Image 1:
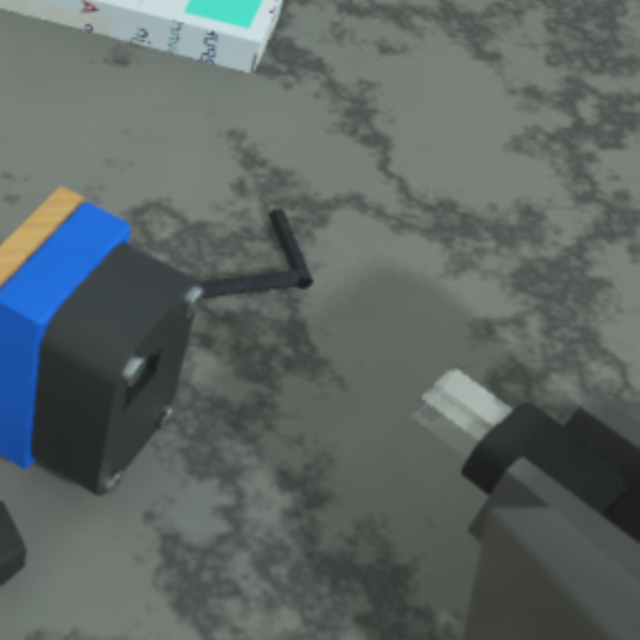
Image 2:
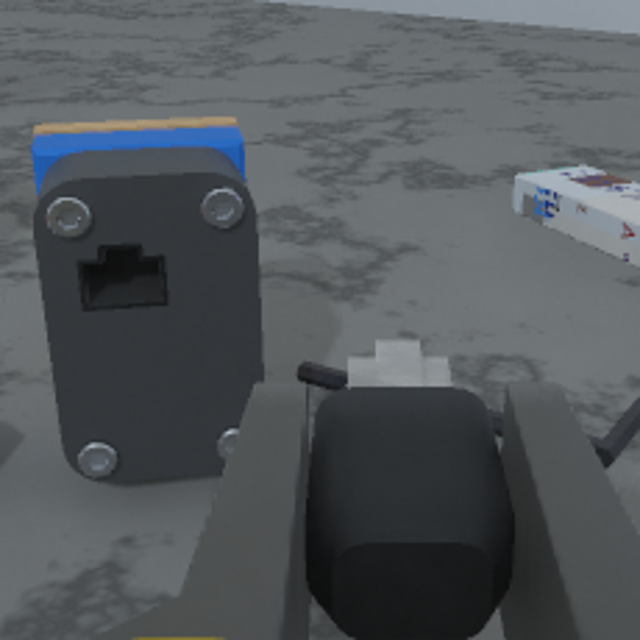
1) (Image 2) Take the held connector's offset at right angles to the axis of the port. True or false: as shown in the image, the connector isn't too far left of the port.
True

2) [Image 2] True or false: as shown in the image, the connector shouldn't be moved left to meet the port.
False

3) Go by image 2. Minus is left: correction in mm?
-31.3 mm

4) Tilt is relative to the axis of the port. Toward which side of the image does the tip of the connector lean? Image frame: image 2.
Right

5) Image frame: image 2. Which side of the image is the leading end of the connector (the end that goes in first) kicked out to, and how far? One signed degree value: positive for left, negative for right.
-12.2°

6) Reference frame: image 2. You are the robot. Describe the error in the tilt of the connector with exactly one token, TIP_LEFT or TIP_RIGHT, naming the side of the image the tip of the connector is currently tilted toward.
TIP_RIGHT
